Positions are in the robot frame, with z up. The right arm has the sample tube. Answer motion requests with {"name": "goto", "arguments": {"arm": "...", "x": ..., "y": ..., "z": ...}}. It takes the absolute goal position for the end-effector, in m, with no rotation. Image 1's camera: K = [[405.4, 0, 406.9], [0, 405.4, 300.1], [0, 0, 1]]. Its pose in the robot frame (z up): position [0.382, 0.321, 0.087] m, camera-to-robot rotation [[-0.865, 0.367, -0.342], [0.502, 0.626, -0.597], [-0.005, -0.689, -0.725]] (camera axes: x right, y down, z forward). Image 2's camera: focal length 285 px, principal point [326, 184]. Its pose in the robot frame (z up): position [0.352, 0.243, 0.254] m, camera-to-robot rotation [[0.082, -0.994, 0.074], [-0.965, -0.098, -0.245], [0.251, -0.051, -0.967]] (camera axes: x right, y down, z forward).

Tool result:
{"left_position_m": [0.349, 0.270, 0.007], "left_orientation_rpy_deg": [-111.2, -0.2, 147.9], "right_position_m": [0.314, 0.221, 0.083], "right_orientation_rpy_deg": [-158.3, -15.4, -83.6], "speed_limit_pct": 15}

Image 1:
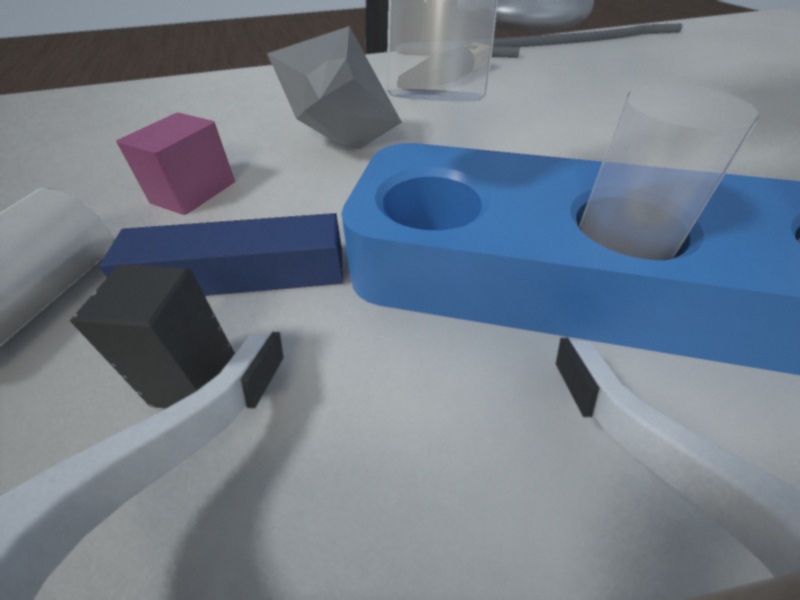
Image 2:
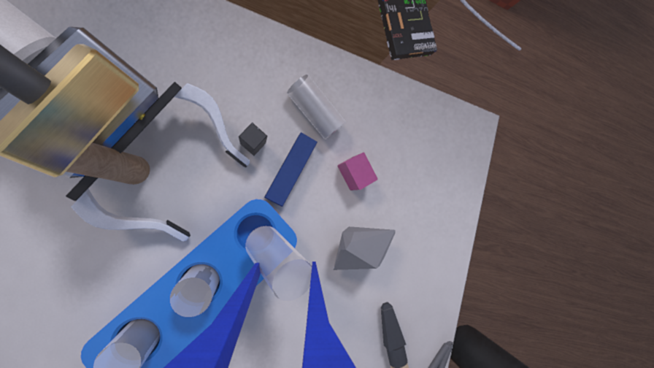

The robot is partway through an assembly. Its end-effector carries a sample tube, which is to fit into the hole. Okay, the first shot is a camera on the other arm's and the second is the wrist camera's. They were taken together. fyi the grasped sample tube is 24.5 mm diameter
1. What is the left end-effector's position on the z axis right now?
0.007 m
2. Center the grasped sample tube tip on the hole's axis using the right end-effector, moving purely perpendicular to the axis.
{"name": "goto", "arguments": {"arm": "right", "x": 0.317, "y": 0.226, "z": 0.083}}
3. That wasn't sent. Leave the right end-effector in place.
{"name": "goto", "arguments": {"arm": "right", "x": 0.314, "y": 0.221, "z": 0.083}}
